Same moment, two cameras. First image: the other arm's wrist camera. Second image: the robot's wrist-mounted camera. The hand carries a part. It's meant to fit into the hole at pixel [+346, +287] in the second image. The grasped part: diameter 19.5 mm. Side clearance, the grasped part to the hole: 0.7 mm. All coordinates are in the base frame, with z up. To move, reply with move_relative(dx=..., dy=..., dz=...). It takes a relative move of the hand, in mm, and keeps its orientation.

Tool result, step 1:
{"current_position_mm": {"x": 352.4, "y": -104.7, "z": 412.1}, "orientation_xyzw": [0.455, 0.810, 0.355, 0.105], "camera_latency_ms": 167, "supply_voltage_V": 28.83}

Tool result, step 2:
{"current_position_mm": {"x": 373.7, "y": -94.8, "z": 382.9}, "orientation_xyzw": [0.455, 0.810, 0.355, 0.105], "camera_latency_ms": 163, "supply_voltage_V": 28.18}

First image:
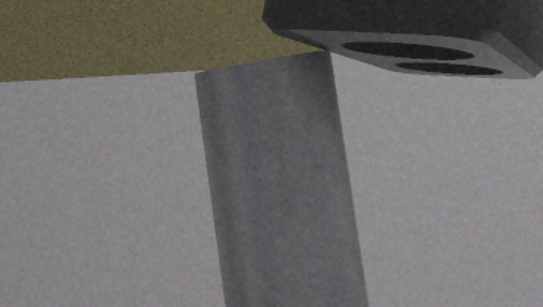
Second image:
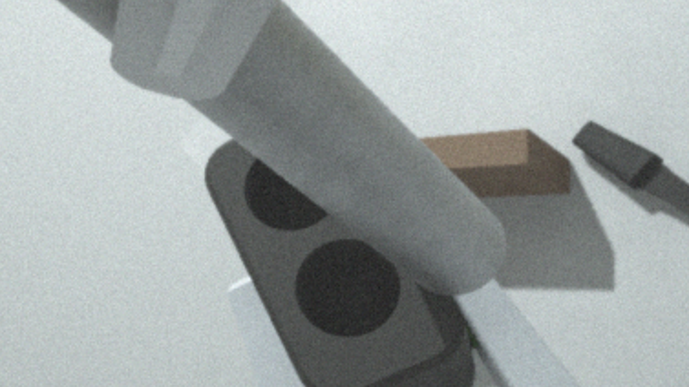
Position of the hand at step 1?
{"x": 352.4, "y": -104.7, "z": 412.1}

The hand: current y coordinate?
-94.8

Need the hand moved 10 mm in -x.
move_relative(dx=-10.0, dy=0.0, dz=0.0)

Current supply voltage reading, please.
28.18 V
